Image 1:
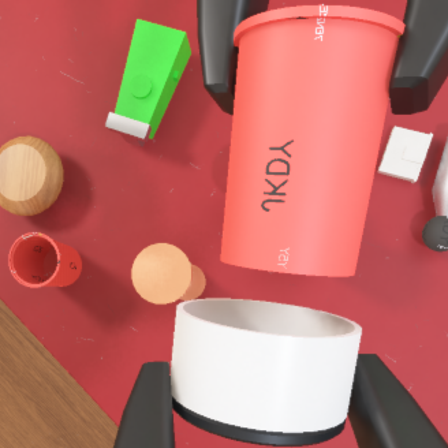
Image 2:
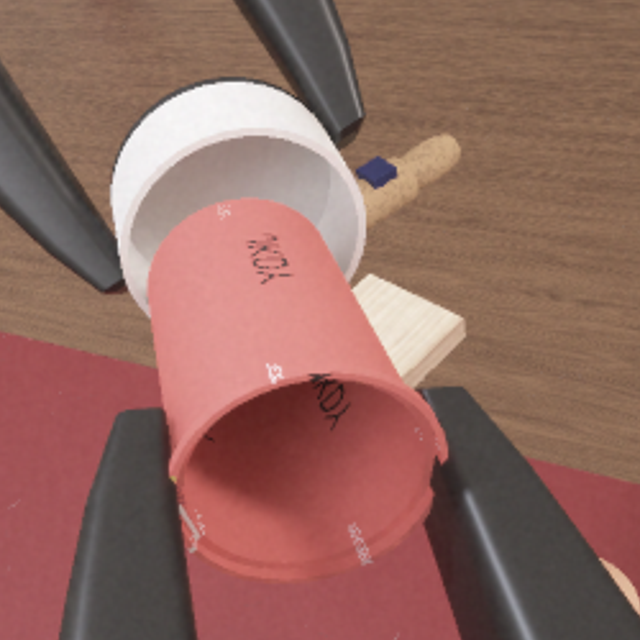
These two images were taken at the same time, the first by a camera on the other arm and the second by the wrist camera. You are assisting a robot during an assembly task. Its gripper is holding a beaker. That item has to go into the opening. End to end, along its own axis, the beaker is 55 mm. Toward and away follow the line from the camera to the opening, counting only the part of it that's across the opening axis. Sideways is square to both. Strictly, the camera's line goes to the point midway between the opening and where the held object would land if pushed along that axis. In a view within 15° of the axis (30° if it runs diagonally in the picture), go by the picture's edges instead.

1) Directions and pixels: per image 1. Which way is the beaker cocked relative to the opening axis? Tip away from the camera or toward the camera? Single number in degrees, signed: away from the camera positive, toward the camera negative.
0

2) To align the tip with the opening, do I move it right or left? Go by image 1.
left

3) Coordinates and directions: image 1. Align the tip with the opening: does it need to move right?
no

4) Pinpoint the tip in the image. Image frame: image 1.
(285, 266)

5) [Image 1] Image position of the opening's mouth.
(266, 315)

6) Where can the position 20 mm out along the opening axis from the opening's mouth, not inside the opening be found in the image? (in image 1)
(276, 241)

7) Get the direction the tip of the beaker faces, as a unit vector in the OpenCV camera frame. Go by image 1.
[-0.08, 0.97, 0.22]

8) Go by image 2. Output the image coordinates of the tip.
(239, 282)

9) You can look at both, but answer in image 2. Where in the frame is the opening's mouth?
(243, 245)

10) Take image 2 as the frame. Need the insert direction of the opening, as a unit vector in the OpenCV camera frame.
[-0.09, -0.58, 0.81]

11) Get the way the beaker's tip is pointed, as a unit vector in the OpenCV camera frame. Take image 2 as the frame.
[-0.09, -0.58, 0.81]

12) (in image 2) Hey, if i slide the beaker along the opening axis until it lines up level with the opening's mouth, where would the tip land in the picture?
(226, 246)

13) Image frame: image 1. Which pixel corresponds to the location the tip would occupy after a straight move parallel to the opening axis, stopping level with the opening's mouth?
(278, 317)
